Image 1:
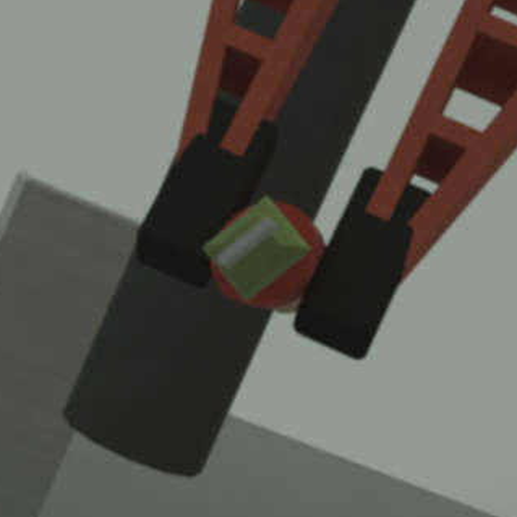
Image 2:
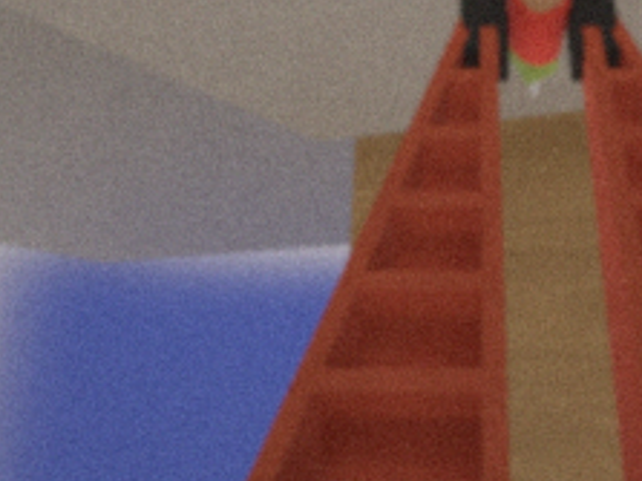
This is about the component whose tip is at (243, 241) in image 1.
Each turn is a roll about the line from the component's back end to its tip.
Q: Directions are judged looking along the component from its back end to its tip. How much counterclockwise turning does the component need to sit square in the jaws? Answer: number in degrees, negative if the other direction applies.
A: -27
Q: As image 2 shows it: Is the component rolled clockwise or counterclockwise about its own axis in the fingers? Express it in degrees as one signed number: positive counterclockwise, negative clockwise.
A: +27
